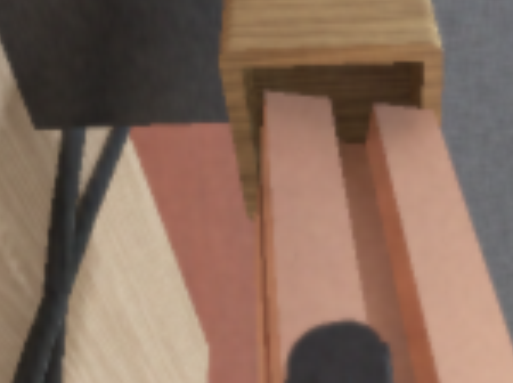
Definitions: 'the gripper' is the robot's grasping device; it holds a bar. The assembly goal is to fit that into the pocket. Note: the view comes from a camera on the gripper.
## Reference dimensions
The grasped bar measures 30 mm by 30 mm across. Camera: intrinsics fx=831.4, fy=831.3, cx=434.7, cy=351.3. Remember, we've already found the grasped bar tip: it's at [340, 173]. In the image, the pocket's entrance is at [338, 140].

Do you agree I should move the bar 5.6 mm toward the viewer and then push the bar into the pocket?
No. Tilt the bar's tail end 3° to the left and 5° away from the viewer, pivoting on its tip. Twist it 11° anticlockwise, as seen from its tail end. Then make that move, and slide it straight in.

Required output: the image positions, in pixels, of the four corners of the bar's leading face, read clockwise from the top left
[265, 91], [433, 110], [402, 242], [253, 231]

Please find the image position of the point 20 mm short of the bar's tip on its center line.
[350, 237]

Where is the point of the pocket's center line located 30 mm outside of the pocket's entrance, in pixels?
[347, 251]

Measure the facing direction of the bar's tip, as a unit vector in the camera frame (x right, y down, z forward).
[-0.17, -0.70, 0.69]

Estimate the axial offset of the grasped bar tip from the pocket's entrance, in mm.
2.5

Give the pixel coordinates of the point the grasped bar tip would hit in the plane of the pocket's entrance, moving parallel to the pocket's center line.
[339, 165]

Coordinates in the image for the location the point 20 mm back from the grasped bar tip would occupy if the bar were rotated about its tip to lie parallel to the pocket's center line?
[346, 245]
